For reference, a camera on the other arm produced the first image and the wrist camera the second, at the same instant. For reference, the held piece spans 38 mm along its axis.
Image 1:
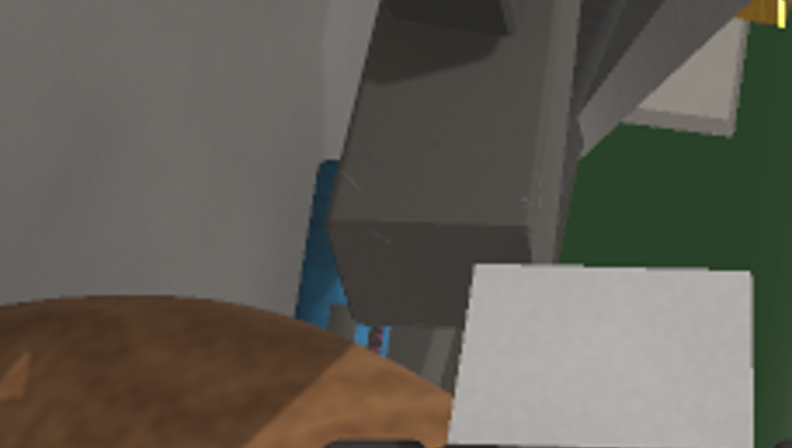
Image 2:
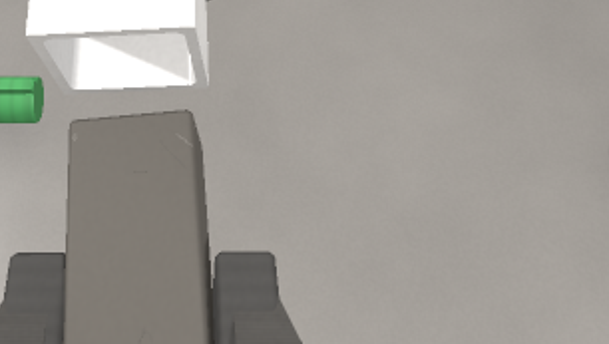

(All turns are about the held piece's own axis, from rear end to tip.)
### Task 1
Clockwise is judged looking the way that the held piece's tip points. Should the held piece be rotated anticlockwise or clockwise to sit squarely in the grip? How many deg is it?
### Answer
Clockwise, 6.4°
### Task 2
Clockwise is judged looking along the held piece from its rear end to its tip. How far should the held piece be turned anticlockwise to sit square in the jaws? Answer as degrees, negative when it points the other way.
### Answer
-6.4
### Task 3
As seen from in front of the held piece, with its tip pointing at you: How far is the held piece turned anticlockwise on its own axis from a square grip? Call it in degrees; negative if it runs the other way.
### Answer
-6.4
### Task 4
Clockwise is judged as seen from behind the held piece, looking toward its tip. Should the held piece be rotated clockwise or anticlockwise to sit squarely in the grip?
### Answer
Clockwise
